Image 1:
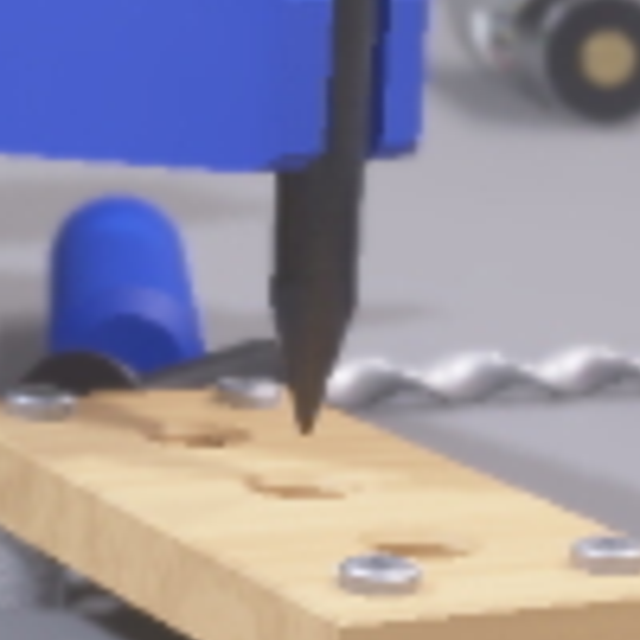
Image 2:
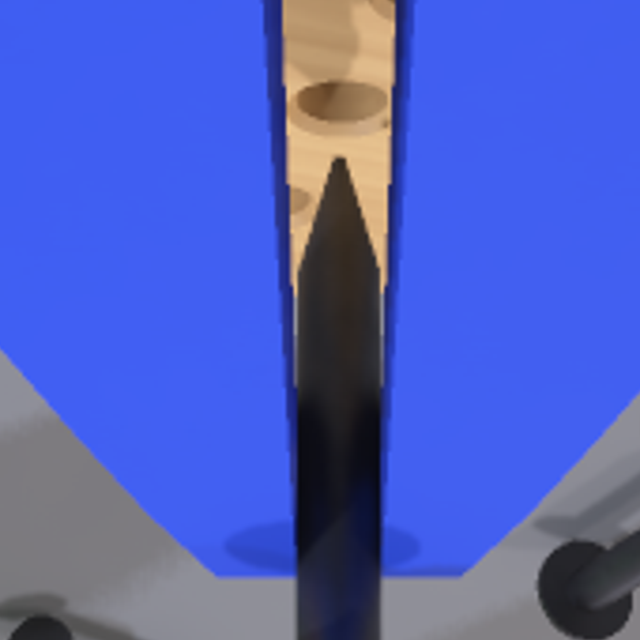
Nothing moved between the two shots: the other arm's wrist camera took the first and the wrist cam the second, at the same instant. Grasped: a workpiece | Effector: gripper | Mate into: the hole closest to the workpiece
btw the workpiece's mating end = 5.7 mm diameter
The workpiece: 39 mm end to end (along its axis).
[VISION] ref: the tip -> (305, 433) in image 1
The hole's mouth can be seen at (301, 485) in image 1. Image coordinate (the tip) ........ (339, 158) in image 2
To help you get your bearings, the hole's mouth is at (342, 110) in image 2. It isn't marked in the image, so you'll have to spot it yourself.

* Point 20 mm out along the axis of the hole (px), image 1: (319, 180)
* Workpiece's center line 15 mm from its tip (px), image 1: (318, 203)
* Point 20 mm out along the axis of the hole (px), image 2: (342, 381)
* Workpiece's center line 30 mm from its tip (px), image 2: (338, 574)
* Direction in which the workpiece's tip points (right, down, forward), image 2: [0.00, -0.98, 0.22]
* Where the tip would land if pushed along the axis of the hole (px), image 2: (339, 111)
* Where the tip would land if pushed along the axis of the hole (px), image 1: (301, 486)
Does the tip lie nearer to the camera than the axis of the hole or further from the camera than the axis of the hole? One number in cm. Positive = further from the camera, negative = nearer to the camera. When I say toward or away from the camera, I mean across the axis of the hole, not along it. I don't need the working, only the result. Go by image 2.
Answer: +0.02
